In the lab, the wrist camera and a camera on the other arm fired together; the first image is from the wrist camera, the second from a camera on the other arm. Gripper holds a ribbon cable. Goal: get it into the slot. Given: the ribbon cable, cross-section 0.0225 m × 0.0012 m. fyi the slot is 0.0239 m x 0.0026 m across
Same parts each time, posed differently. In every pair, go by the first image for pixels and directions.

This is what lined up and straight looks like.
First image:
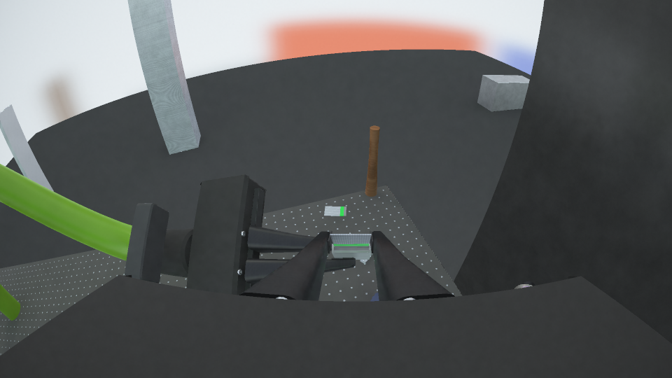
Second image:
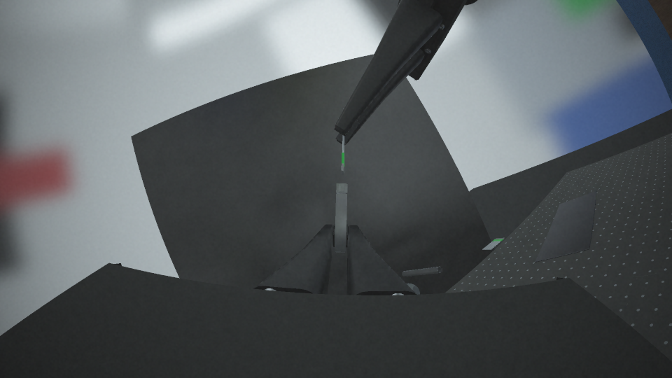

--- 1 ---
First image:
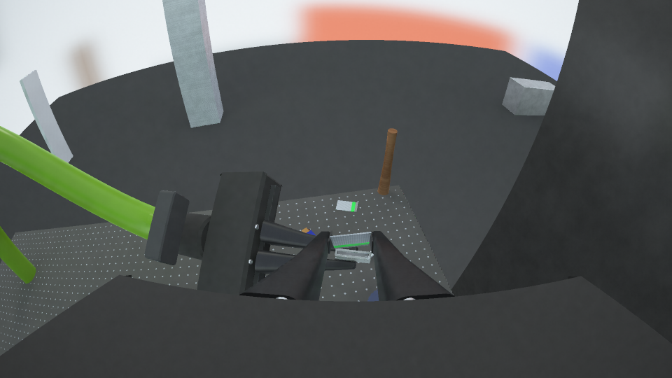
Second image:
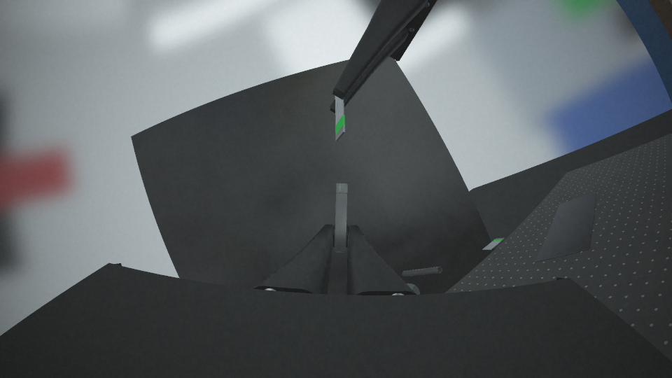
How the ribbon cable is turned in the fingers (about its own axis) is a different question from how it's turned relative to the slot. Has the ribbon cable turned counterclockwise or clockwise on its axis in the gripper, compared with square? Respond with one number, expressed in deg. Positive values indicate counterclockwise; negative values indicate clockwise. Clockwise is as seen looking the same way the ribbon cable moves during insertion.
6
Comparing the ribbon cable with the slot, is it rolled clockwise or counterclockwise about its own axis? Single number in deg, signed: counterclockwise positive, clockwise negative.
13
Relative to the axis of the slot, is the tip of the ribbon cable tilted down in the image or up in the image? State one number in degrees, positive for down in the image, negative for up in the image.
3
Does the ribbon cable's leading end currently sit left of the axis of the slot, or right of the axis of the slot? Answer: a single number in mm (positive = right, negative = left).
-0.2
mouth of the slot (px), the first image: (353, 254)
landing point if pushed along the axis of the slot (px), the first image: (352, 251)
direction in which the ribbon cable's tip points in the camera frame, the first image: [0.05, 0.39, 0.92]
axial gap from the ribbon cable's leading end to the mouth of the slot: 28.8 mm

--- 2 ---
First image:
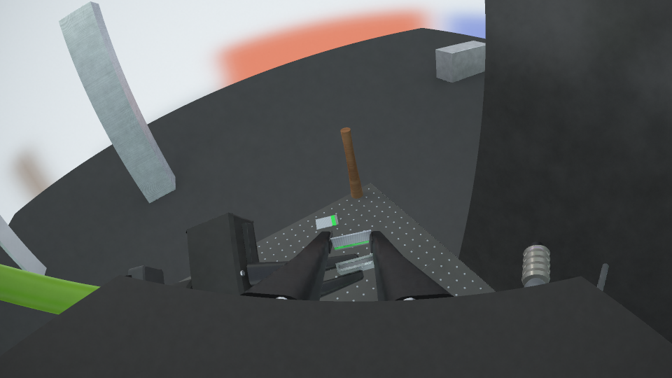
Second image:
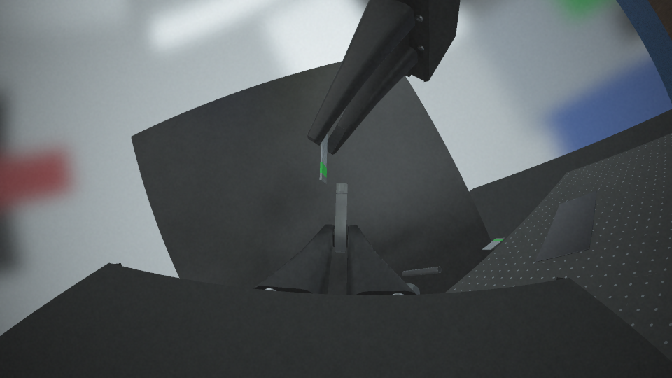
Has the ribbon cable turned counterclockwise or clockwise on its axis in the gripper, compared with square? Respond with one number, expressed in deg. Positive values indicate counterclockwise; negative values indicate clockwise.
12
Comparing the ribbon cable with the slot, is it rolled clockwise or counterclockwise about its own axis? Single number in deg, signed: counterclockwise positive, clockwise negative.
-2
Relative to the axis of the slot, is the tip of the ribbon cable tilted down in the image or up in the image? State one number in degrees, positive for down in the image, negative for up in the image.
0
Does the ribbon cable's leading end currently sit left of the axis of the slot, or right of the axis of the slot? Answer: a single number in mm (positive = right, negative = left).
-3.0
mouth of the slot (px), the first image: (356, 262)
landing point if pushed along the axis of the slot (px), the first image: (351, 246)
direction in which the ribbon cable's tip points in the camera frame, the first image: [0.05, 0.39, 0.92]
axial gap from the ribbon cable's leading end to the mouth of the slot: 1.4 mm

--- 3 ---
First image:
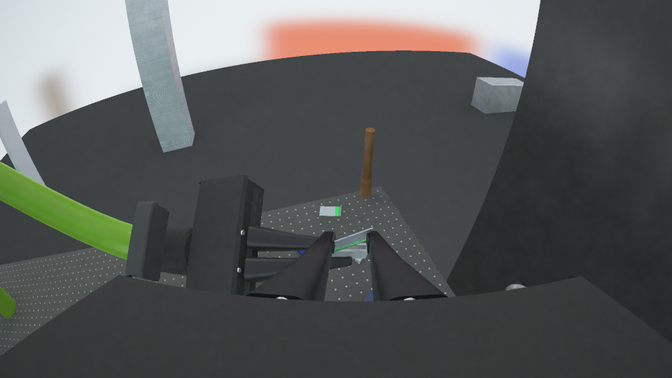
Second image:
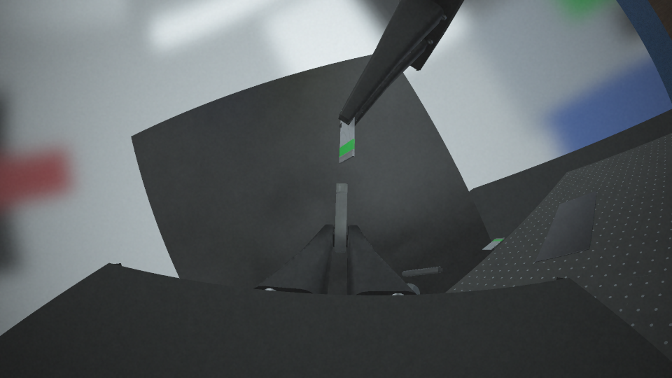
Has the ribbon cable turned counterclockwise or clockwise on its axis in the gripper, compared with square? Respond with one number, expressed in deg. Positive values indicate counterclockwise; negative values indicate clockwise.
21
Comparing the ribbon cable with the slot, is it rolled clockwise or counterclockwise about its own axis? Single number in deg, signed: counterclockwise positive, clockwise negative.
21
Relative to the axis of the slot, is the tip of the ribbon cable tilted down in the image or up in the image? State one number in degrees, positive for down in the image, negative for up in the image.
0
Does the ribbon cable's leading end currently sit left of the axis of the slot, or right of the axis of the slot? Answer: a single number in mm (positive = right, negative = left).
-0.2
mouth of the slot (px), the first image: (349, 247)
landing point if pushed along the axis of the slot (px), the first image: (349, 250)
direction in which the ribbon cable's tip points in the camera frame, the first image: [-0.04, 0.39, 0.92]
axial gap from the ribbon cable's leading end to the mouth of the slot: 14.9 mm

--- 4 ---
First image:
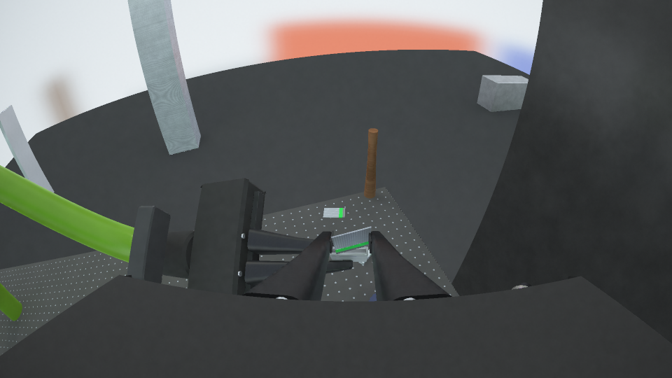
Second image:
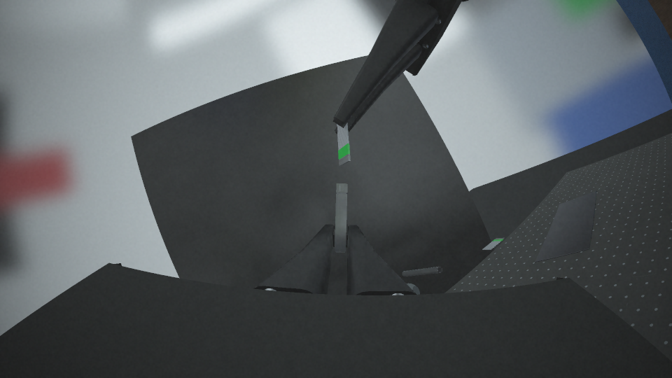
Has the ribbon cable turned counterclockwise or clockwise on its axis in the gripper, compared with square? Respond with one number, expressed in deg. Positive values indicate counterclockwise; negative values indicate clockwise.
15
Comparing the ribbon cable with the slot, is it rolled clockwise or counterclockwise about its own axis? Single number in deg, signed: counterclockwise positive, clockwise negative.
15
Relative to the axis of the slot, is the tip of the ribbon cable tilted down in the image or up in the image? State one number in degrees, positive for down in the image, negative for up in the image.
5
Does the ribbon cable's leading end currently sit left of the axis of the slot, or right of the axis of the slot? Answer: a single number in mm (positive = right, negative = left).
3.0
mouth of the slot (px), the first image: (348, 251)
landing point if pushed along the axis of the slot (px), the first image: (353, 252)
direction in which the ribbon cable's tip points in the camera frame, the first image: [0.07, 0.47, 0.88]
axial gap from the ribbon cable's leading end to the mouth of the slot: 13.1 mm

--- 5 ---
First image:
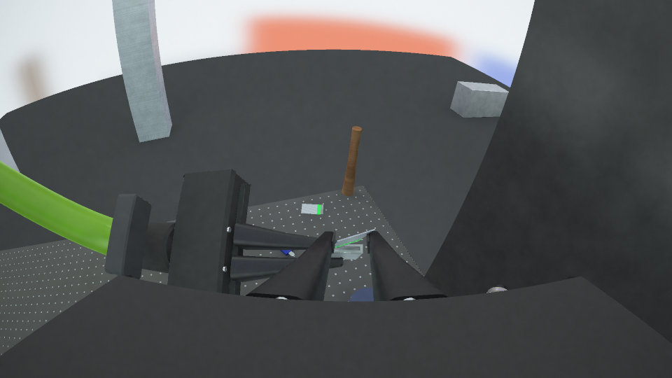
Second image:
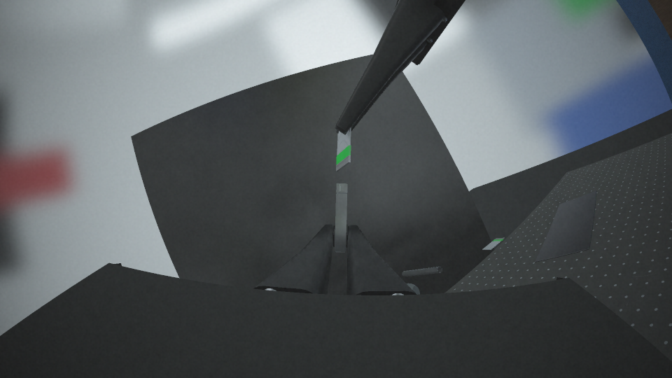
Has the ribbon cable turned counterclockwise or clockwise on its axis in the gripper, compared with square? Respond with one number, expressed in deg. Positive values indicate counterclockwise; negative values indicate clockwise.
20
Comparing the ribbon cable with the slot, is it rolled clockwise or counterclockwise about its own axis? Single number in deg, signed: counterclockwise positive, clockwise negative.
20
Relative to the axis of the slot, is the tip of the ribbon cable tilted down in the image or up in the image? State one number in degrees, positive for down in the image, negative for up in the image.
-1
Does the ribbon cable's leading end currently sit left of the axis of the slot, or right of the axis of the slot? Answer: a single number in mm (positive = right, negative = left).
-1.9
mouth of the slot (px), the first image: (343, 248)
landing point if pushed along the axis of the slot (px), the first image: (340, 248)
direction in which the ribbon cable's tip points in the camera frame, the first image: [-0.22, 0.36, 0.91]
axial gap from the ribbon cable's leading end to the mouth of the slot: 10.3 mm
